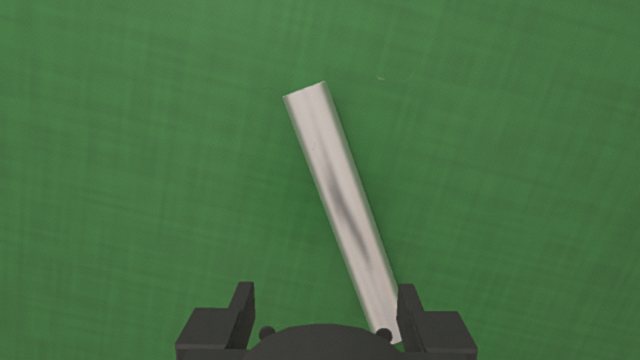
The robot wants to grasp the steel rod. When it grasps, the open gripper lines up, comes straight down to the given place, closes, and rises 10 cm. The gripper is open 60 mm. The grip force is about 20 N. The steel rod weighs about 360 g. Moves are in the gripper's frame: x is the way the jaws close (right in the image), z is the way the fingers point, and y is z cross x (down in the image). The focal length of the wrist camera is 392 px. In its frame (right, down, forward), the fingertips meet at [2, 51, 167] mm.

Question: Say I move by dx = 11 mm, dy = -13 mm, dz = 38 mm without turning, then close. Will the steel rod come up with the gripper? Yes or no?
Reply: Yes

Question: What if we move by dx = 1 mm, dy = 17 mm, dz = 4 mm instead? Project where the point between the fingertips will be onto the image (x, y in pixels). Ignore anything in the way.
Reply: [327, 328]

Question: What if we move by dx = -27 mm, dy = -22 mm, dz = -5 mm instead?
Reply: [259, 257]

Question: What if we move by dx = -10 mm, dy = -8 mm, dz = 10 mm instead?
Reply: [303, 271]

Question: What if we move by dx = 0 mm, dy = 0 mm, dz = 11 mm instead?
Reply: [325, 286]

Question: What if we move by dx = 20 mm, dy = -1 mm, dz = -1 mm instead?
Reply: [374, 300]
